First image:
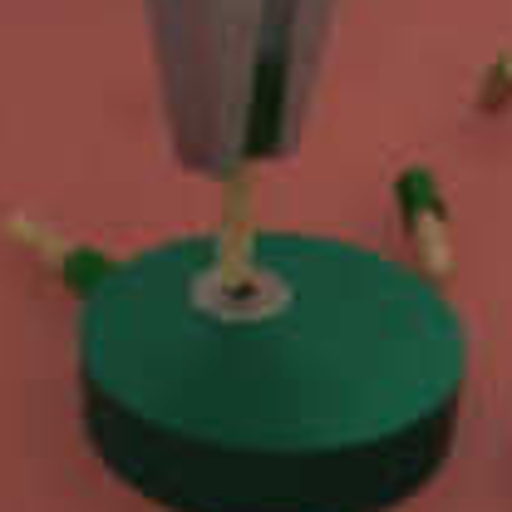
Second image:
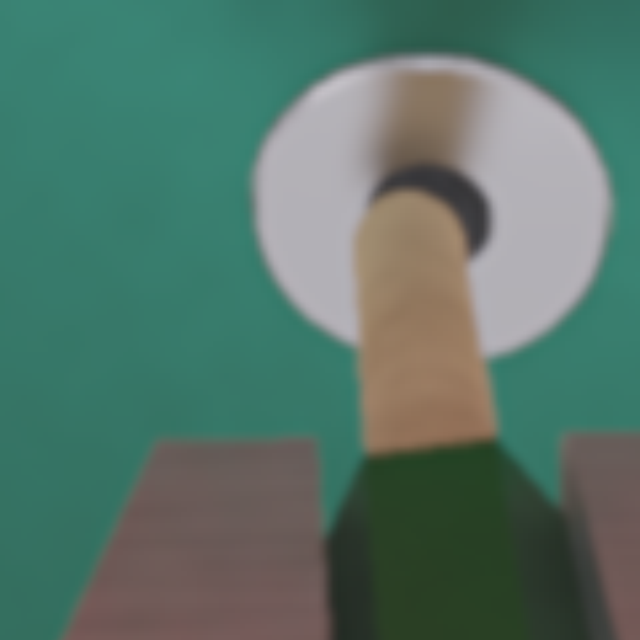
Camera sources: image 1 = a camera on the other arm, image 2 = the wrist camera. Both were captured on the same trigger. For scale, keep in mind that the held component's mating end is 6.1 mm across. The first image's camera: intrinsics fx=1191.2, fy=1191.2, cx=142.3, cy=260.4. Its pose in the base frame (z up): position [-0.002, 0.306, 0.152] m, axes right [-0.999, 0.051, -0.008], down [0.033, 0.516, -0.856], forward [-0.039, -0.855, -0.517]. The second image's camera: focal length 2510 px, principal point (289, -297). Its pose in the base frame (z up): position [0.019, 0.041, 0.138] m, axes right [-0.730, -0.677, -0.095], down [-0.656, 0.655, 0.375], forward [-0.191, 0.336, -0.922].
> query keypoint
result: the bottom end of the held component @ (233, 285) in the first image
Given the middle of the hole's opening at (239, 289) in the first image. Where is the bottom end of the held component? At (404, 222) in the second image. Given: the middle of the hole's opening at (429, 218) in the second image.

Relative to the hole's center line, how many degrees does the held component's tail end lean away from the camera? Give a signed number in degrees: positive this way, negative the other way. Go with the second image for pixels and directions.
-6

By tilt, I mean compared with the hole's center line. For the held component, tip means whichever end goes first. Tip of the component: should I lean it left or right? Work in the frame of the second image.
Right.

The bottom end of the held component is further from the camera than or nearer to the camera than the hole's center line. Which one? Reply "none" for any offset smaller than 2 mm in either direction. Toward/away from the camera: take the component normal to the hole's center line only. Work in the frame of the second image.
none
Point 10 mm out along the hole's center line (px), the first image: (241, 248)
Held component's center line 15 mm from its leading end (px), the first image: (236, 217)
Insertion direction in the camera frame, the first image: [0.01, 0.86, 0.52]
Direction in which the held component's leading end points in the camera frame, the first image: [-0.01, 0.92, 0.39]
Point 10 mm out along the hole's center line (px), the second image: (421, 327)
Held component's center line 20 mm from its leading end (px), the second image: (430, 430)
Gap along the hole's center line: 1 mm
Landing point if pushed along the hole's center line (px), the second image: (406, 208)
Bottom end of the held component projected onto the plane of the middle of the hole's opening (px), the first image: (233, 291)
